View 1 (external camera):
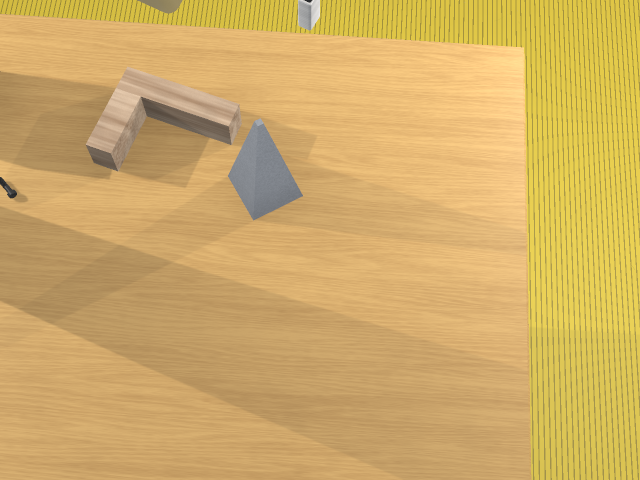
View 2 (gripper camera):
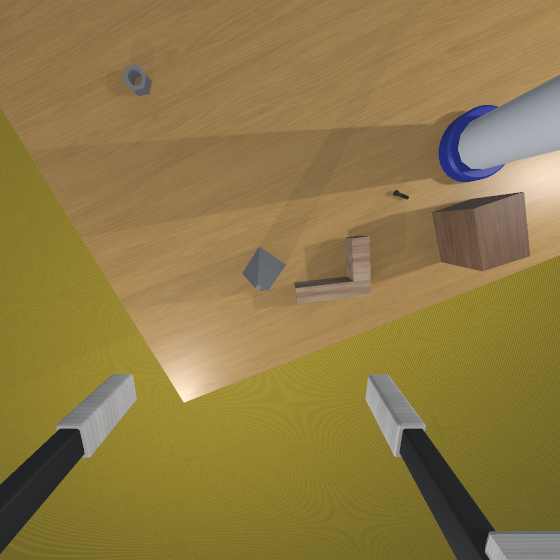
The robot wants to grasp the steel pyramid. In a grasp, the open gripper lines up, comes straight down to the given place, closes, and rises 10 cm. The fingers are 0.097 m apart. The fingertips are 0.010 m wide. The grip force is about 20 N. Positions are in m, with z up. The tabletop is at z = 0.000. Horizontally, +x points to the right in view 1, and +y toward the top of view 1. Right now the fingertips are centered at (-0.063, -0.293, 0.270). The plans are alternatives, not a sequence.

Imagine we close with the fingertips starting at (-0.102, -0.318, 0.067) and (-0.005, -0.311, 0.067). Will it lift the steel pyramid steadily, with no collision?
No

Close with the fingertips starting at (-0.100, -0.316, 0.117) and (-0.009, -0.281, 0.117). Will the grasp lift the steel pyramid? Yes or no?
No

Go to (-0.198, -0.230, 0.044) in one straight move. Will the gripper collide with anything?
No.

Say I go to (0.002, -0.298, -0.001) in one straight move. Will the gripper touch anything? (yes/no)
yes

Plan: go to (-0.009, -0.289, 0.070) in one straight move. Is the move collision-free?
Yes.
